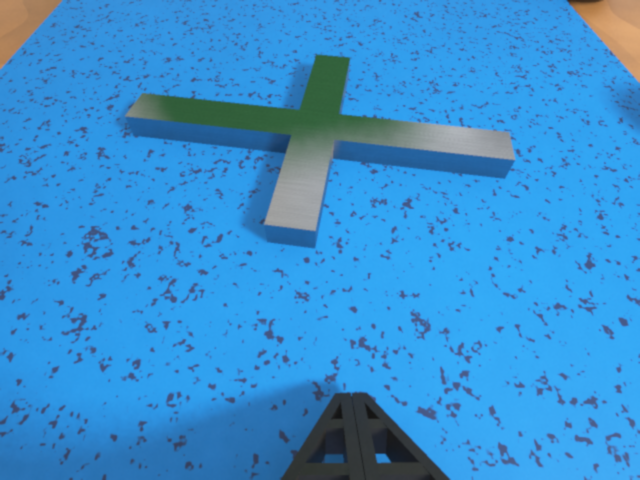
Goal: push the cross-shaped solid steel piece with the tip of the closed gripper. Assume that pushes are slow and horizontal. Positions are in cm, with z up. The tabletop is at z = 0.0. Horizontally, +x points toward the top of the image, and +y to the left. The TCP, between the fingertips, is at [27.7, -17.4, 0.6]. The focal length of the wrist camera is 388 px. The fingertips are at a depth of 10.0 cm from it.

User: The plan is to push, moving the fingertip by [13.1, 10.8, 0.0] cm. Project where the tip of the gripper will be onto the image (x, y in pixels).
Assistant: [101, 98]

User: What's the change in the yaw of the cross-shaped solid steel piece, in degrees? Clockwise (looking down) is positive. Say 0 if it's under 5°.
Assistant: 0

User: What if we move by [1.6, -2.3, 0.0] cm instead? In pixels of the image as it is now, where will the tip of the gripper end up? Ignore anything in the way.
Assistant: [428, 344]

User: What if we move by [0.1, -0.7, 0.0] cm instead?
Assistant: [377, 400]

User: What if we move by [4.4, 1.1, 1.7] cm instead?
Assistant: [310, 228]

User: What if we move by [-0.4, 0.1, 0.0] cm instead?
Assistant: [347, 420]

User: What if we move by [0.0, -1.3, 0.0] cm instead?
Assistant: [402, 402]

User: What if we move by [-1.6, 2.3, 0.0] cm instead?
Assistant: [256, 472]
